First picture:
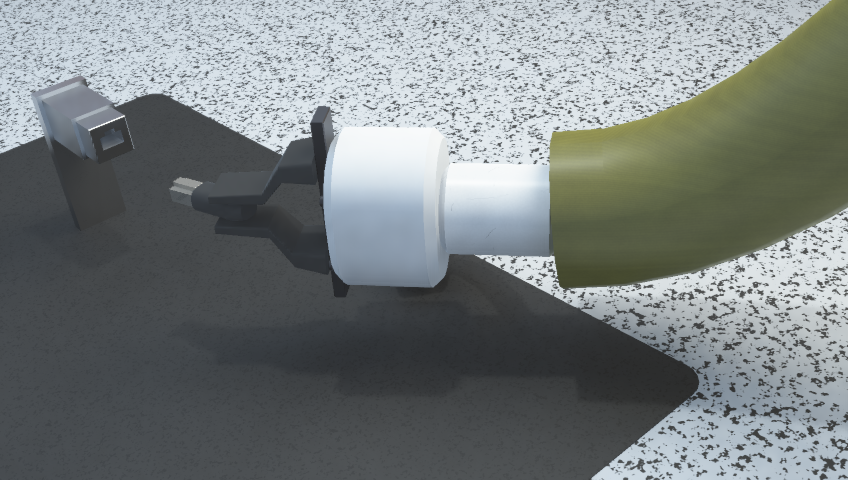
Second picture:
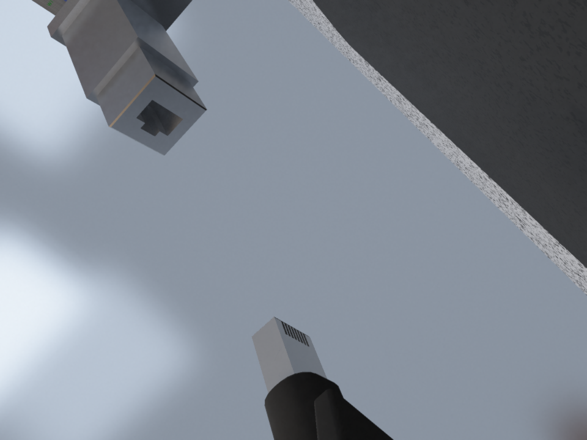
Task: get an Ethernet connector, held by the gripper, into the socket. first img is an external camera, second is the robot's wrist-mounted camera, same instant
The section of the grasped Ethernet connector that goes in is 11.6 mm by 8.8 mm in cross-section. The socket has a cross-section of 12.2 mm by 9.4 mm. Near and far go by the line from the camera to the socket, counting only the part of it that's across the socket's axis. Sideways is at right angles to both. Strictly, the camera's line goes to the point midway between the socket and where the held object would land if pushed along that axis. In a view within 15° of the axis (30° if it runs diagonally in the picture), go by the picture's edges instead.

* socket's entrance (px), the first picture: [112, 140]
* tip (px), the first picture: [178, 189]
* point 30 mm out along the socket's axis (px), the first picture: [138, 157]
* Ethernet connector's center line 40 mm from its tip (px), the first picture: [241, 206]
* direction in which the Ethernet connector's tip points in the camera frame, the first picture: [-0.84, -0.23, 0.49]
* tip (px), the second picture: [281, 335]
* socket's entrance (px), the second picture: [160, 118]
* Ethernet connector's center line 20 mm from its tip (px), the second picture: [310, 418]
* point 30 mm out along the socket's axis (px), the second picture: [194, 184]
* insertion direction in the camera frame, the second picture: [-0.45, -0.69, 0.57]
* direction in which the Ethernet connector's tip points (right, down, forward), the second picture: [-0.28, -0.56, 0.78]
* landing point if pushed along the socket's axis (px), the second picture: [167, 123]
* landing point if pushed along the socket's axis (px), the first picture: [106, 142]
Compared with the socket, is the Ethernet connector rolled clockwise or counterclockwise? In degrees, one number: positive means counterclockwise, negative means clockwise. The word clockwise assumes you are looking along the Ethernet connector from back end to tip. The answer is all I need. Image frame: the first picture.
-1
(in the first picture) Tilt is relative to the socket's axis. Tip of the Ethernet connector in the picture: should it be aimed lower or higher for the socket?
higher
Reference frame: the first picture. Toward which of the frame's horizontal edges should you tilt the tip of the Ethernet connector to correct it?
Toward the top edge
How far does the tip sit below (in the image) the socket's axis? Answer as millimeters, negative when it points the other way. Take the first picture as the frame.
2.4
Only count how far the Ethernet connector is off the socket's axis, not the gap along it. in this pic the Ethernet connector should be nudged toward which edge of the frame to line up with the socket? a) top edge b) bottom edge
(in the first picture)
a
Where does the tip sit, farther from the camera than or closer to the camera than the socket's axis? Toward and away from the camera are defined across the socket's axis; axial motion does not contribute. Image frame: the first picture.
closer
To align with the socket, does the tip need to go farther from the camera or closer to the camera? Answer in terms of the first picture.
farther
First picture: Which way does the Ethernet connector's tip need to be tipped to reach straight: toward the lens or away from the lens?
Away from the lens, by 11°.
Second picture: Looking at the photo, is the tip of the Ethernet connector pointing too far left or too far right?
It's pointing too far right.
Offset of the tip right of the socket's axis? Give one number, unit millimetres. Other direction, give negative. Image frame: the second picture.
1.3
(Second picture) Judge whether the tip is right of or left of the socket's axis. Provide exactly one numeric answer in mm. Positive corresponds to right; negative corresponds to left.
1.3
